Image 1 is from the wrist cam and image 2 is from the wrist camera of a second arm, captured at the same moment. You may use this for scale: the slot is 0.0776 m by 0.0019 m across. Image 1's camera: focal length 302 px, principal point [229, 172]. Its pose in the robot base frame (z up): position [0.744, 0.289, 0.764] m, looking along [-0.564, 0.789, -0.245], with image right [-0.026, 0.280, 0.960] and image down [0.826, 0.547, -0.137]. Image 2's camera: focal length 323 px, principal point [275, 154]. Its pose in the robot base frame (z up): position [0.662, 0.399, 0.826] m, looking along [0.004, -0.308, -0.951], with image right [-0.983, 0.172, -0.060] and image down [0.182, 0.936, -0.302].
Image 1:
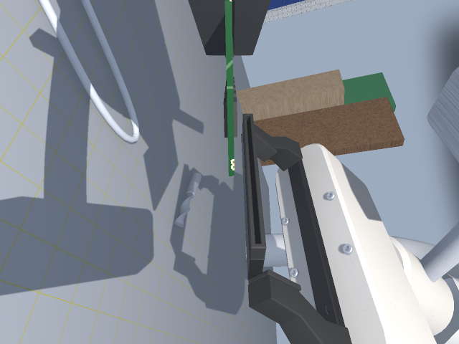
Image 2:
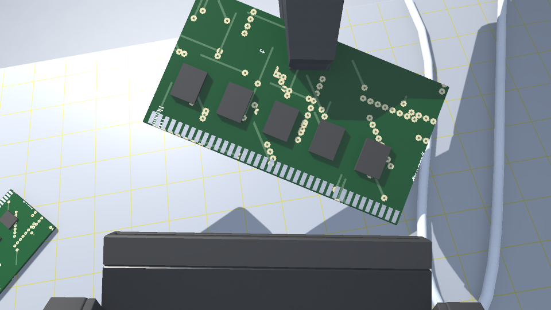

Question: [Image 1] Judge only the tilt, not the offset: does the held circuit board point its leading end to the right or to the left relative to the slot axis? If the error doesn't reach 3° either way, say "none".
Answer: none
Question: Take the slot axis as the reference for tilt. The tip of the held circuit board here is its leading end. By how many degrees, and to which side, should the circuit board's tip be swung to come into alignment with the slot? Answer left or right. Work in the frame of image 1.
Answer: 2 degrees, left
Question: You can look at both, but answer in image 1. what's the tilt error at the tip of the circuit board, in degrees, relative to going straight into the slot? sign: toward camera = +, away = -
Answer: +21°
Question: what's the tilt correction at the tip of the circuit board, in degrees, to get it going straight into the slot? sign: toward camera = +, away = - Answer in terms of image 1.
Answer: -21°
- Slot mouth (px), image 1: [252, 165]
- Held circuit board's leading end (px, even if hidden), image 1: [231, 136]
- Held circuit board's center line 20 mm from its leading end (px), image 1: [230, 84]
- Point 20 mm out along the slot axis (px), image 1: [254, 127]
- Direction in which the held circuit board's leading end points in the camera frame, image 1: [0.02, 0.92, 0.39]
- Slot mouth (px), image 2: [269, 235]
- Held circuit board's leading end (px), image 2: [269, 173]
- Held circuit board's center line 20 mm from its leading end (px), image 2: [295, 109]
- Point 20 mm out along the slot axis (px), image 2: [270, 157]
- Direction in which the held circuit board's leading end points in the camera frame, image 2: [-0.38, 0.92, -0.06]
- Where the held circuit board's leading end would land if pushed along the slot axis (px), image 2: [268, 228]
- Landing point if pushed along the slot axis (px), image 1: [231, 165]
